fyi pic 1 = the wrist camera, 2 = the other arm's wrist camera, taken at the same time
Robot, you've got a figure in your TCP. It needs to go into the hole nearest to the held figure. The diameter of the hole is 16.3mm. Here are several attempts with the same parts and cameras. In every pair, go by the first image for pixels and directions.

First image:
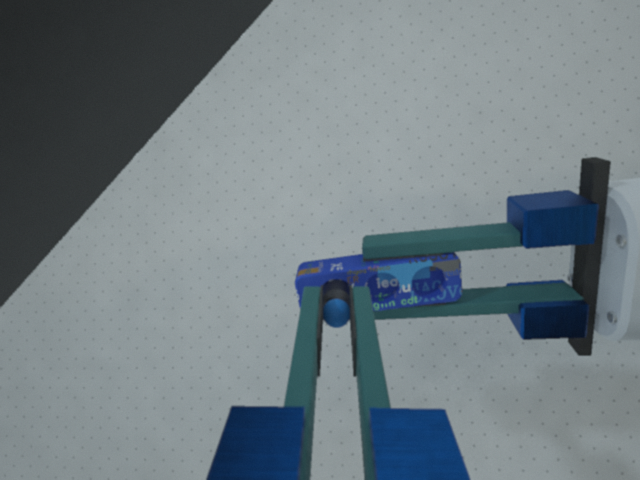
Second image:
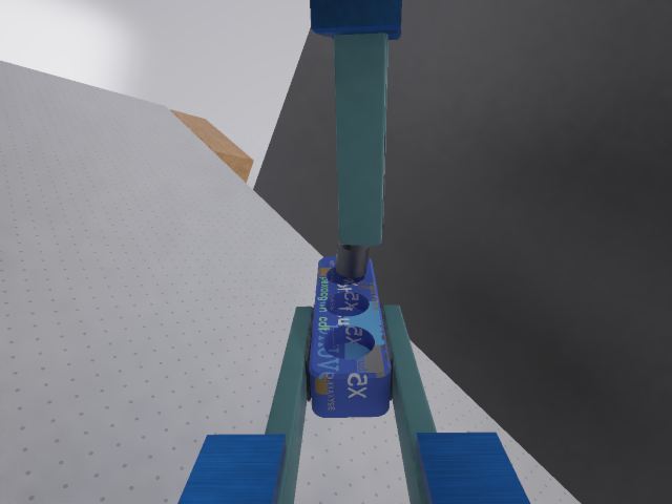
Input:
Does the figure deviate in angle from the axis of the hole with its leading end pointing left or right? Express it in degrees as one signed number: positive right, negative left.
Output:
0

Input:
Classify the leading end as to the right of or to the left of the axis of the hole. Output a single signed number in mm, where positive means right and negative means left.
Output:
0.0

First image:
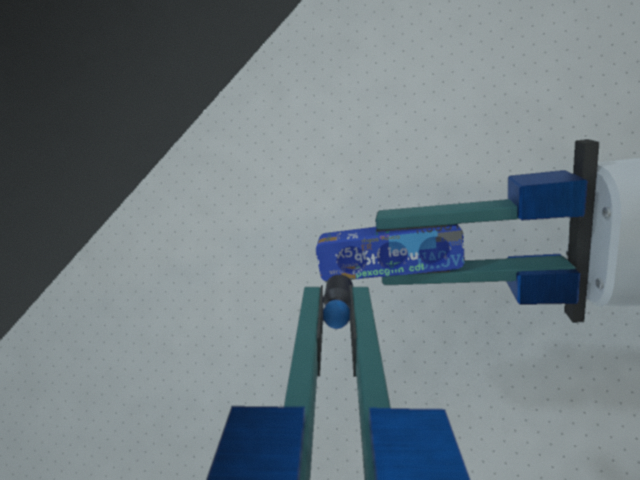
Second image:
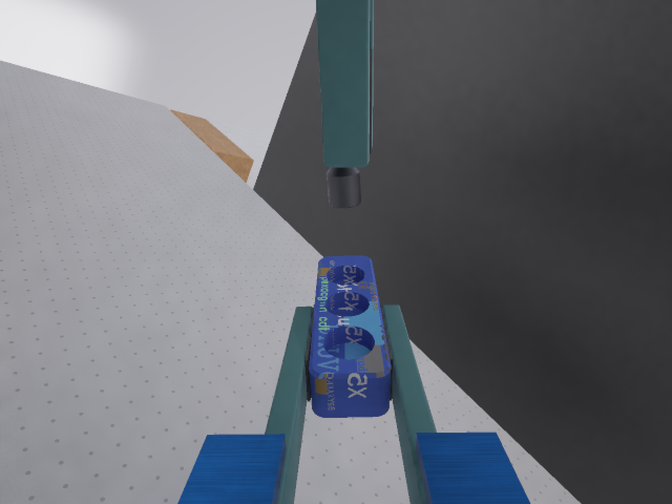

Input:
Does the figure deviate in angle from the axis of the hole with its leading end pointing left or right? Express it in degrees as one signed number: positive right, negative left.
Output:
0

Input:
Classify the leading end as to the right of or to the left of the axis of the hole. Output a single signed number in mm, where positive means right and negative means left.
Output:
-4.7

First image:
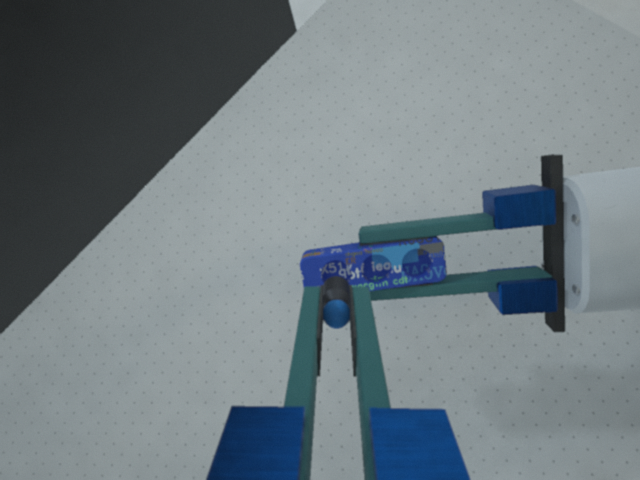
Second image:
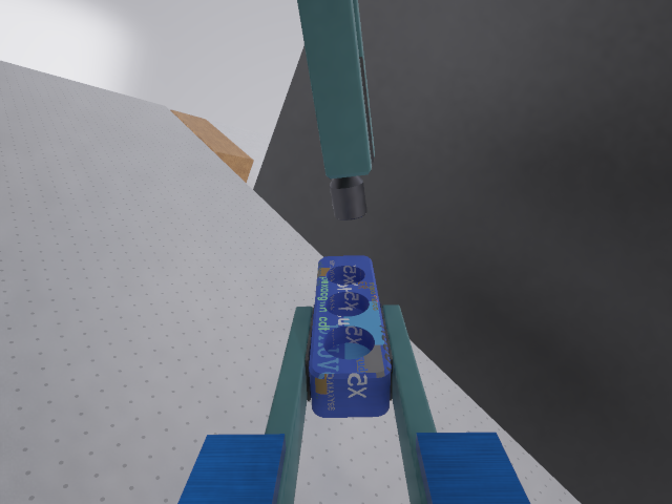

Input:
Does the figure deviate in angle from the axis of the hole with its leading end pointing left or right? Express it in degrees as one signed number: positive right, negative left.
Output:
0

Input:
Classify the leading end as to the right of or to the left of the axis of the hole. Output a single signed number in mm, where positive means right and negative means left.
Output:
0.1

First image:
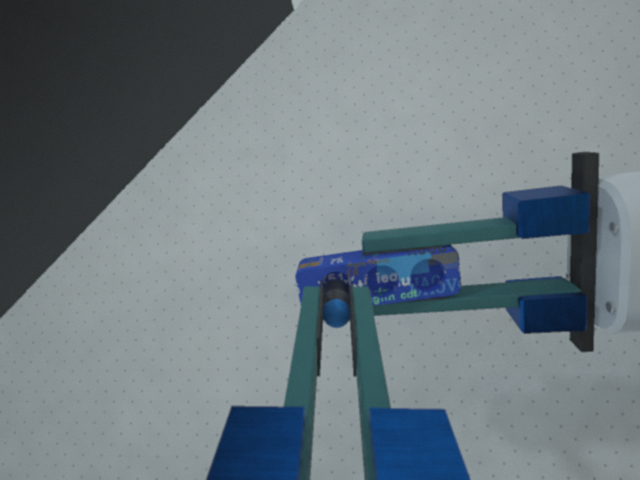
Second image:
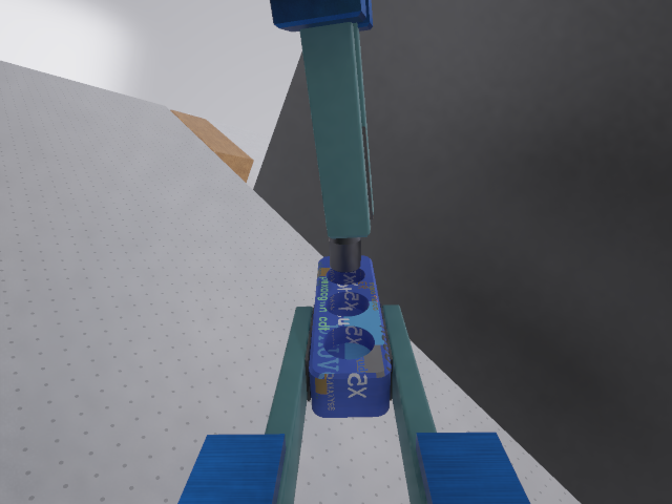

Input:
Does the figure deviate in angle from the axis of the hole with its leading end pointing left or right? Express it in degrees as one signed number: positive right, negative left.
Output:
0

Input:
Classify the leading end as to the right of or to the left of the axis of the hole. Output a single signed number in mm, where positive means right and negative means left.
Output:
0.0

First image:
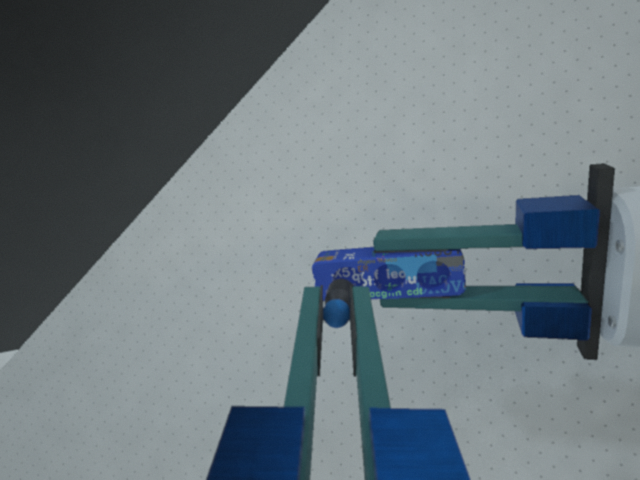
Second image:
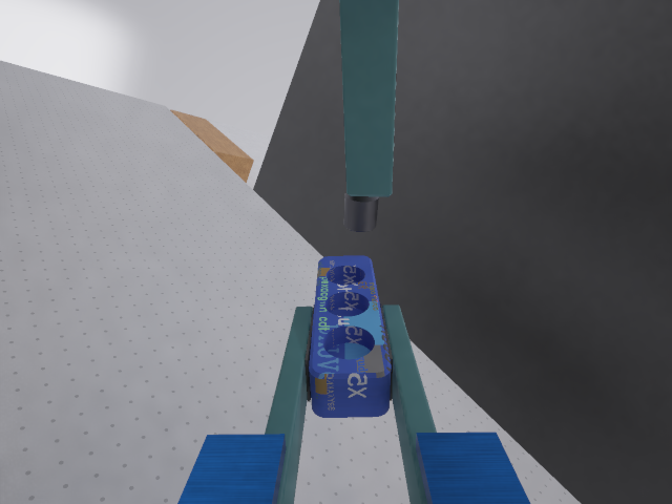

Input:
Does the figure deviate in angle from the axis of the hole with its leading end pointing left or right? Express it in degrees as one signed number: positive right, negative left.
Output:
-2

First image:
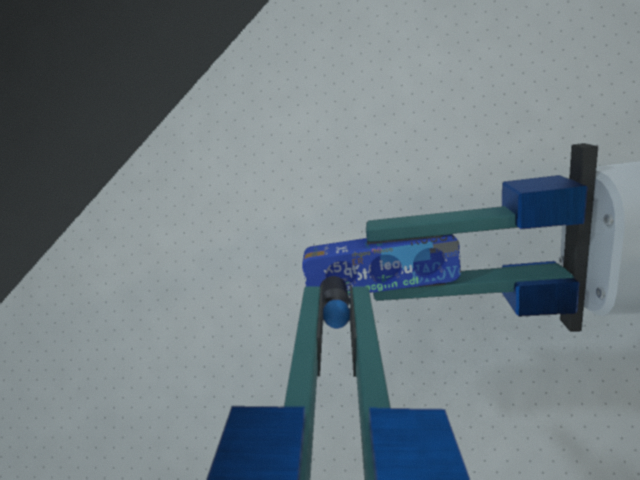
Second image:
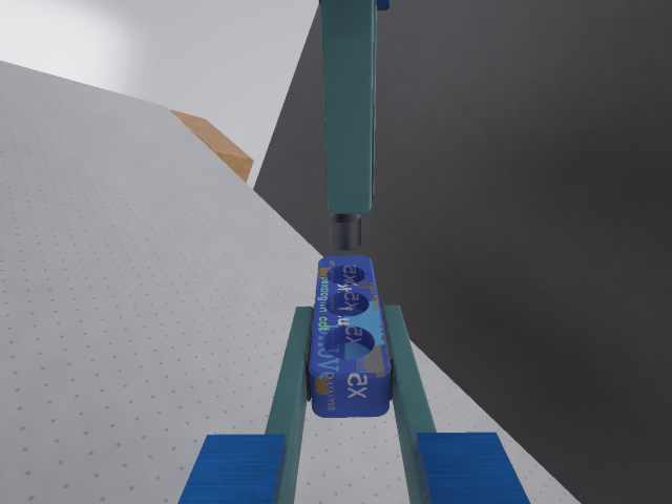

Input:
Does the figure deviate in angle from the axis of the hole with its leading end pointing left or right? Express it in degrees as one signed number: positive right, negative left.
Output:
-2

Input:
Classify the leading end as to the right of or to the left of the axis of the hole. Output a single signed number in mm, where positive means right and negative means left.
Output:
-4.4
